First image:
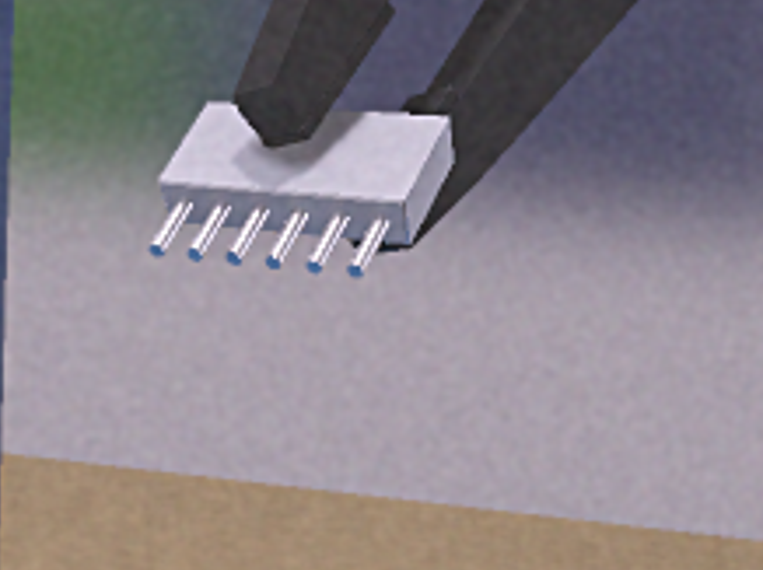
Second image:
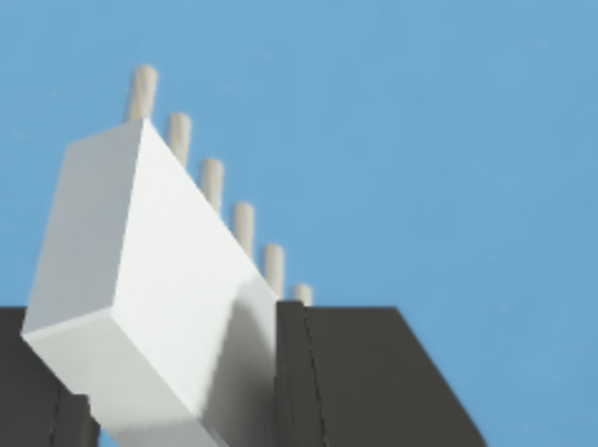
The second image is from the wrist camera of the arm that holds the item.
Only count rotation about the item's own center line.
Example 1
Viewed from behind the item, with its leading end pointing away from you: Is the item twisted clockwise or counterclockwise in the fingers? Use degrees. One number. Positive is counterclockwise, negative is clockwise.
29
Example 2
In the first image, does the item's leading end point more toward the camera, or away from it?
toward
